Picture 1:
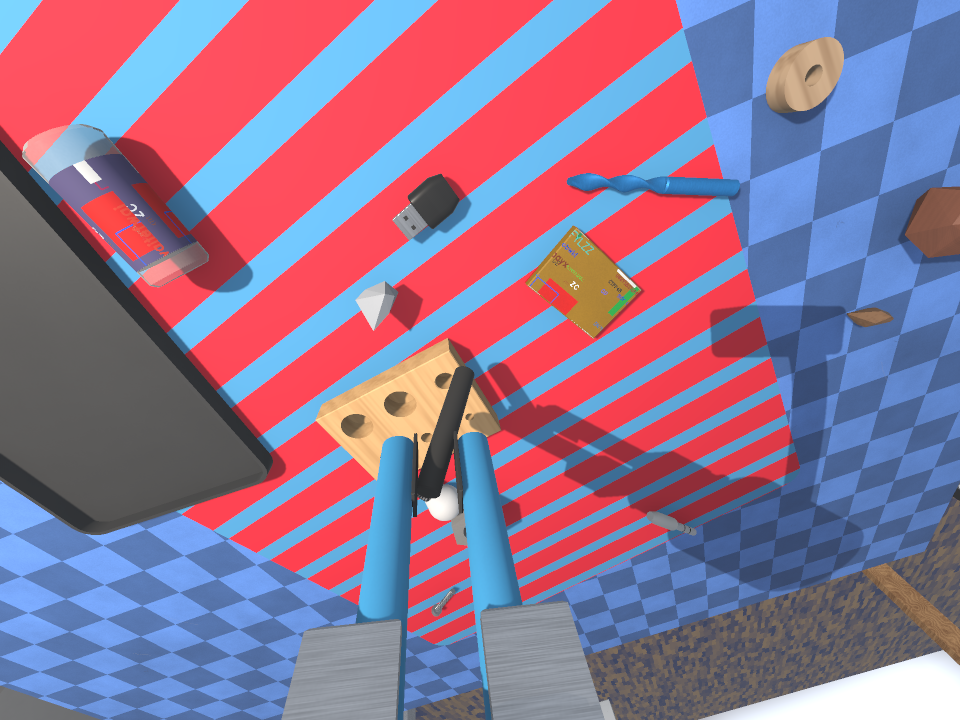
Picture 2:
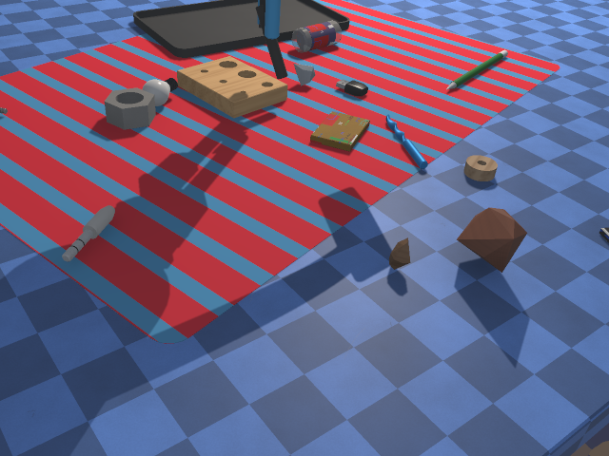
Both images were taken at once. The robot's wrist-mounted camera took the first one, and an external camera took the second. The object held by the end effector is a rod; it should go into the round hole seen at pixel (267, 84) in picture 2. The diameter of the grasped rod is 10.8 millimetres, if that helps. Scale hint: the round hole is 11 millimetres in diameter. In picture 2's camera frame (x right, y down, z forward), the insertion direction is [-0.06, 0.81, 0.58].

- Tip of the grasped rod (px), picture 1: [464, 372]
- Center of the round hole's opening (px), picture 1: [445, 381]
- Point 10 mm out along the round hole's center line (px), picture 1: [446, 391]
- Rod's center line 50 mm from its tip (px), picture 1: [439, 454]
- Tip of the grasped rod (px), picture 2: [282, 77]
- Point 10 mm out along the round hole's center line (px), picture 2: [267, 74]
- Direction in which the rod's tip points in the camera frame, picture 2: [0.29, 0.89, 0.36]
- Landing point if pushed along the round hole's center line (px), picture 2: [282, 88]
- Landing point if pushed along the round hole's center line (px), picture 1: [463, 362]
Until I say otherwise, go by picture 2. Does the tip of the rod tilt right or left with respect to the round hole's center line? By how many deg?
Right, 20 degrees
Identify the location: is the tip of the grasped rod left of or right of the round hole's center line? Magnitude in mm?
Right, 14.4 mm
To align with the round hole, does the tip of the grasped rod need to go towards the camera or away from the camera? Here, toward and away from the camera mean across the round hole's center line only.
Away
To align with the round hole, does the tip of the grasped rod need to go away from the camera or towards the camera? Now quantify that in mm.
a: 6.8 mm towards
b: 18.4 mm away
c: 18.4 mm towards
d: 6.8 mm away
d
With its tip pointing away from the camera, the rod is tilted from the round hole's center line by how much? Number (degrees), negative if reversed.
-14
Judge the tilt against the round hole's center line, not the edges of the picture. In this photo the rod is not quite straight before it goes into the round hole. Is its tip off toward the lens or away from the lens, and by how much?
Toward the lens, 14°
